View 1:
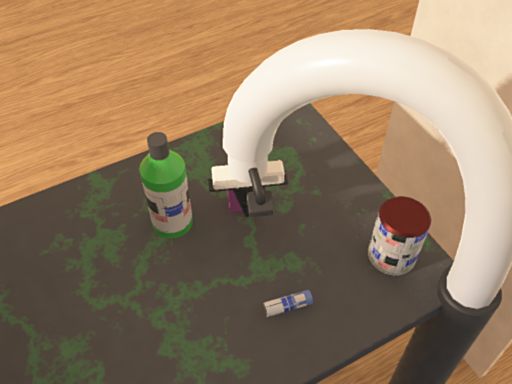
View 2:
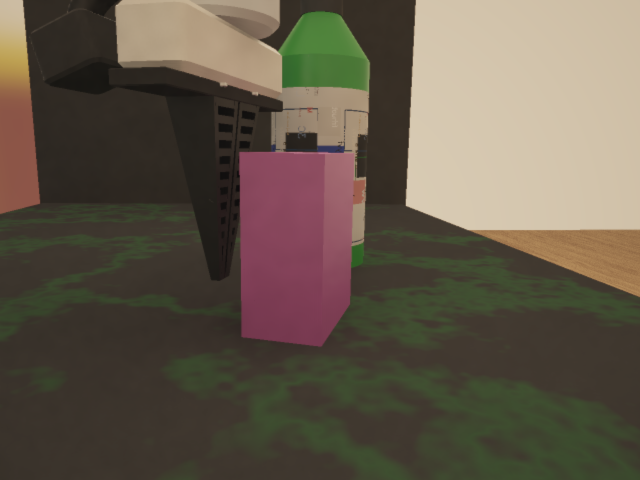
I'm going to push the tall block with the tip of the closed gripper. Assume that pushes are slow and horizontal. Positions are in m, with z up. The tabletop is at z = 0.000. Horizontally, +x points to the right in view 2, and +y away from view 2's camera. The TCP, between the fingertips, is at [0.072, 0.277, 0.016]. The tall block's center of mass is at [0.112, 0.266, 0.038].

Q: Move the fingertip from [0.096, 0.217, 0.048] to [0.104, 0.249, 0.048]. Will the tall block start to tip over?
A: No
